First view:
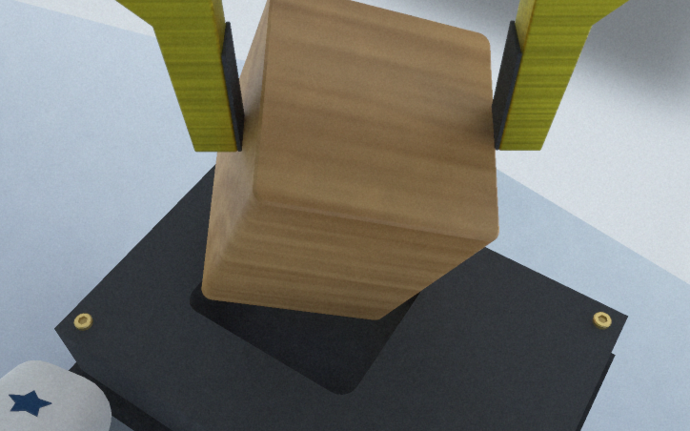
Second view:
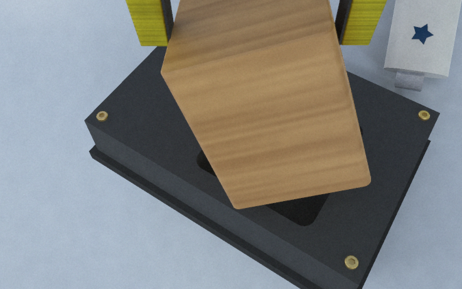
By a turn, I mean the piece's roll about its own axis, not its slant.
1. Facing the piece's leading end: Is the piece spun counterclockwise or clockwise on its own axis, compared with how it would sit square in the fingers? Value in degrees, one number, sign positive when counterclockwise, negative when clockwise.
2
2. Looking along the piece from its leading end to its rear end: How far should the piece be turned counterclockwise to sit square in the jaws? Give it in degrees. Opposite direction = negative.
-2
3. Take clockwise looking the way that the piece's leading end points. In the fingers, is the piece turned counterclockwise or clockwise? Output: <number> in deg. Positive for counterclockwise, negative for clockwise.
-2
